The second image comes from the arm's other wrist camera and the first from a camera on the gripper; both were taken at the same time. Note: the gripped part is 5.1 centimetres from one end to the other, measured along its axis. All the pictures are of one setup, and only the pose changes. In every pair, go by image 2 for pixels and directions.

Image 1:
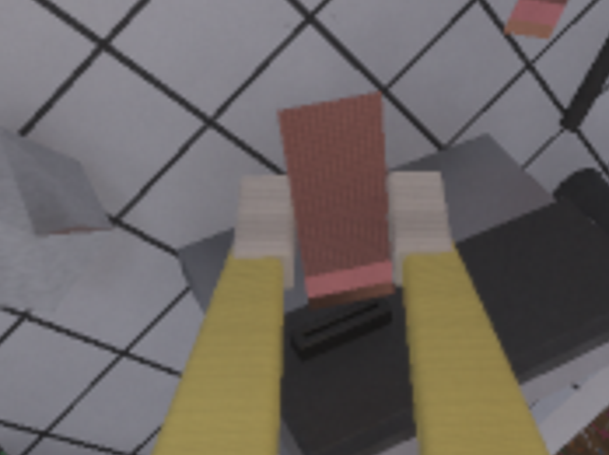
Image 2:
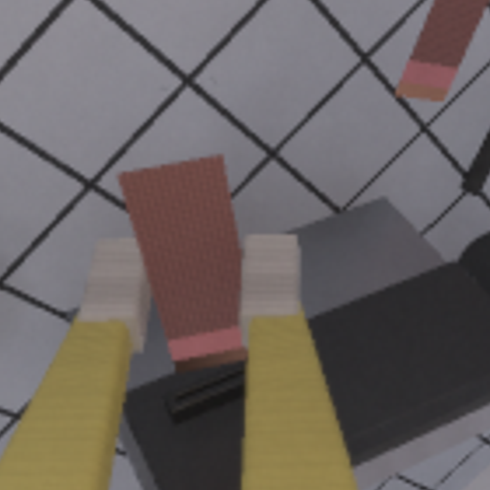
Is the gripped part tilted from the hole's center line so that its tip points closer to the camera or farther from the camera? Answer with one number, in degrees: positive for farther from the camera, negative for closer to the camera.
1

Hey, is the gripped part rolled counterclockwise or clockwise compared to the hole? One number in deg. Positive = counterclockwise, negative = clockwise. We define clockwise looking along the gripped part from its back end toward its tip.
-16

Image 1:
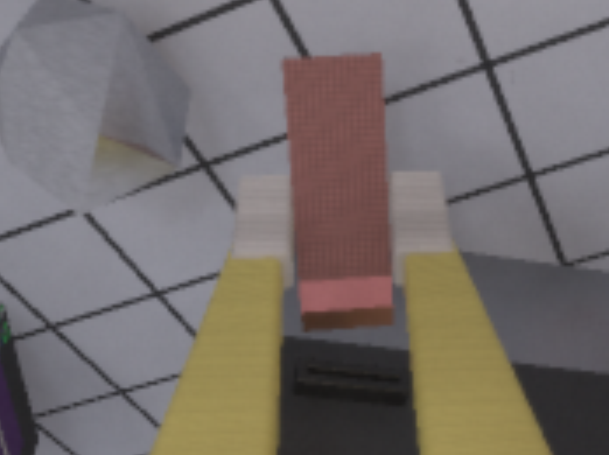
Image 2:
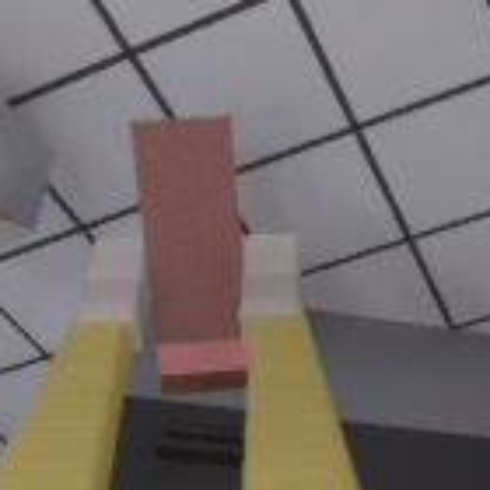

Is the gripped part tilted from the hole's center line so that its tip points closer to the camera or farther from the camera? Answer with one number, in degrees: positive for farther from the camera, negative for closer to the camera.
-27

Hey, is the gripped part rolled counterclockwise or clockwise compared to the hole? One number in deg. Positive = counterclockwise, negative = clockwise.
1

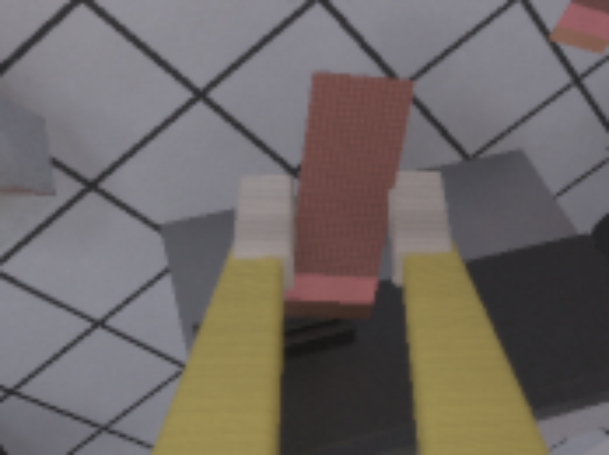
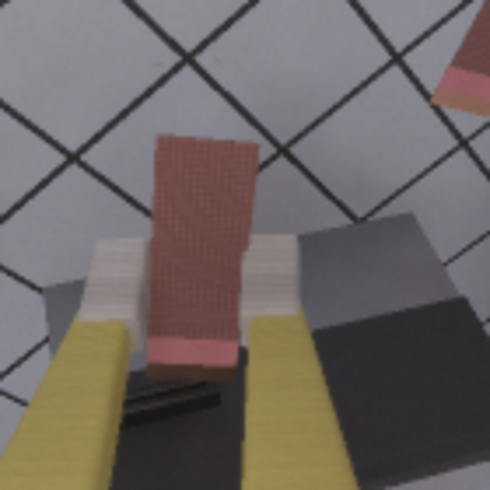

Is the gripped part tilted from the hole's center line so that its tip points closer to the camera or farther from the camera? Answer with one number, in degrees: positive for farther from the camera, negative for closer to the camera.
-11

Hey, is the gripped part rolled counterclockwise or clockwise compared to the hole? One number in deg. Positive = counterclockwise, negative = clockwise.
-12

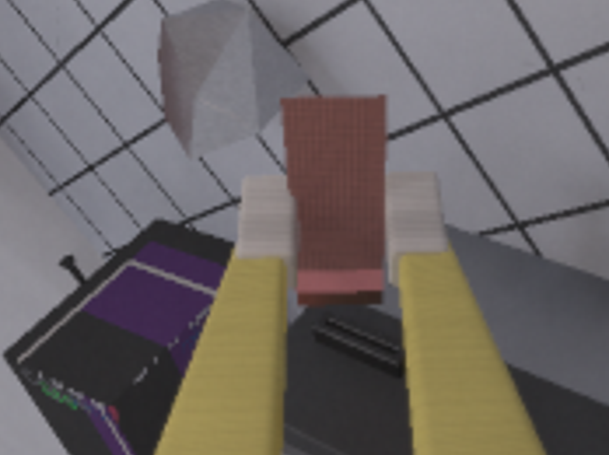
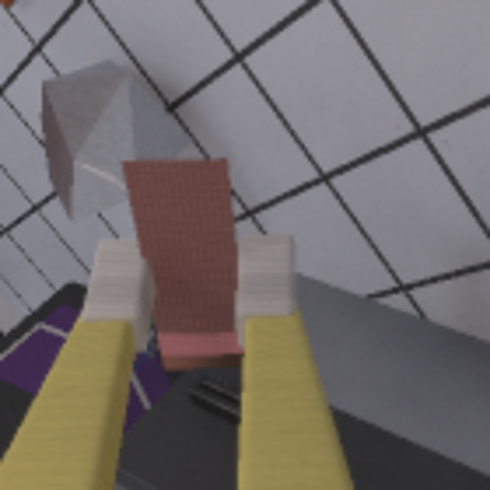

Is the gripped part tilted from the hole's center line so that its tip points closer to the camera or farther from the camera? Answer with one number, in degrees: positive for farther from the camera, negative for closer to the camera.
4

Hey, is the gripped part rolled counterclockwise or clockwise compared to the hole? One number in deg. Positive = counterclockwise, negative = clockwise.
35
